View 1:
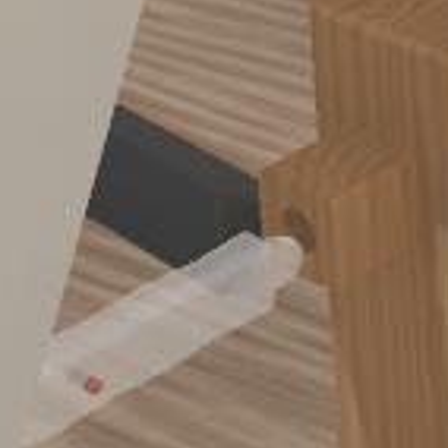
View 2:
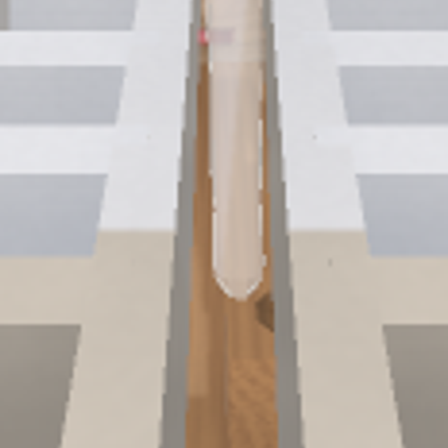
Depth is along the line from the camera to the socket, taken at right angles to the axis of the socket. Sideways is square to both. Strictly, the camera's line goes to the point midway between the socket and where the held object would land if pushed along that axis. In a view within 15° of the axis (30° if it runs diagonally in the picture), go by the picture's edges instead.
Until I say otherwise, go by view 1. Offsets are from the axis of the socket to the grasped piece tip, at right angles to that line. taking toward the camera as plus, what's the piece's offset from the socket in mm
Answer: +4 mm
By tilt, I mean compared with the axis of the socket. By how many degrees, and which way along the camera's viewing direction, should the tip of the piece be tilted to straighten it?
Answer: 2° toward the camera
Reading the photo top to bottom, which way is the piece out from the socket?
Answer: Toward the bottom
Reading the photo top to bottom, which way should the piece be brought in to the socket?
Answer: Toward the top
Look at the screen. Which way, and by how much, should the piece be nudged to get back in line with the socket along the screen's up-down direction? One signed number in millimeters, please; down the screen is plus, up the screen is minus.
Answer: -2 mm
